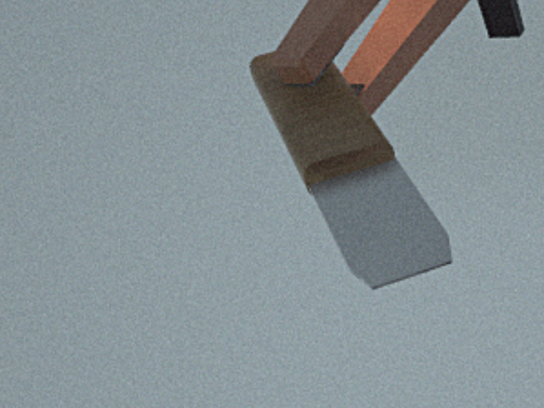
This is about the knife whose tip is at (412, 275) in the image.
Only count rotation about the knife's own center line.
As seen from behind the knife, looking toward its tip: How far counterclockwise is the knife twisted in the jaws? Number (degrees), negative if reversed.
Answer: 16

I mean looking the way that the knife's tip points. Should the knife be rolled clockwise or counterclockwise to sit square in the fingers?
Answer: Clockwise
